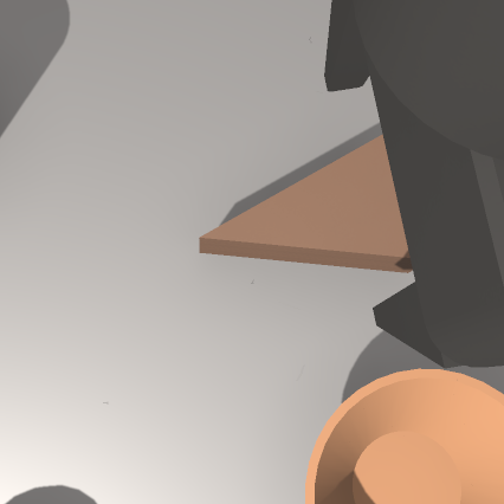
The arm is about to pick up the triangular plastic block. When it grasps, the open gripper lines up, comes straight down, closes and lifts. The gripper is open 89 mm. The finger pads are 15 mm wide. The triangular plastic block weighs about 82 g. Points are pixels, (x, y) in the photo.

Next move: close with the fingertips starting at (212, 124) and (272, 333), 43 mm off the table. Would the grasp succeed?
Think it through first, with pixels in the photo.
Way in: clear.
Between the pads: nothing. They close 8 mm short of it.
Answer: No.
